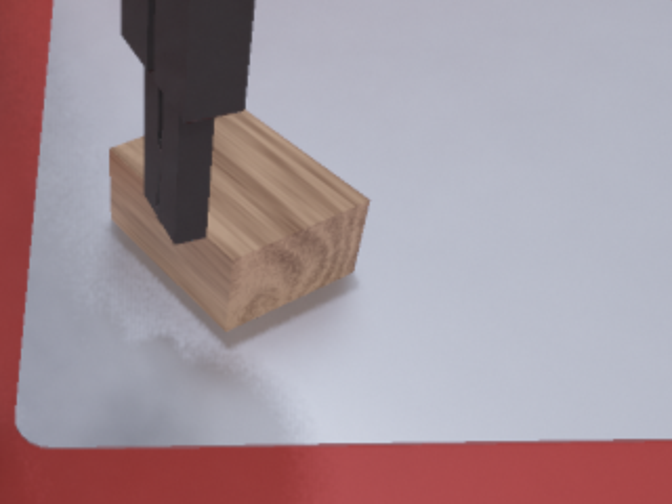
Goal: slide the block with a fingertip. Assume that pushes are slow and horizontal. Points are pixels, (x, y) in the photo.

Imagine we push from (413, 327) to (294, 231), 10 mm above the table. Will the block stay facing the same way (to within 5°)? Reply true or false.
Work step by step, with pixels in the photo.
In the photo, it goes mostly left.
The center of mass is at (230, 209). Projected to the push's height, it's at (229, 224).
The push's line passes above the center of mass.
Pushing left, above the center of mass, turns it counterclockwise.
Answer: false
